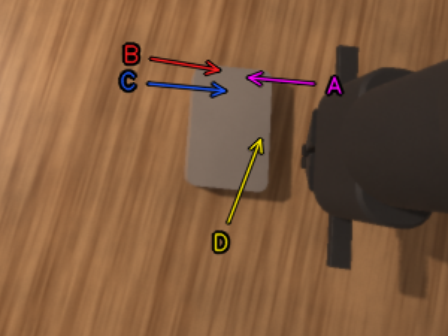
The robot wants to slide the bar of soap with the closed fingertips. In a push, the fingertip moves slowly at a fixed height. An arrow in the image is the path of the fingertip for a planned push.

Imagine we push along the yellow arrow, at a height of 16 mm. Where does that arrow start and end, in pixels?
From (228, 222) to (260, 139)

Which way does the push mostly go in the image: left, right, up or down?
up

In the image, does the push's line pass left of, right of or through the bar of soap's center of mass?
Right of it

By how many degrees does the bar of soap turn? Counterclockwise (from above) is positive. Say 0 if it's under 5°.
27
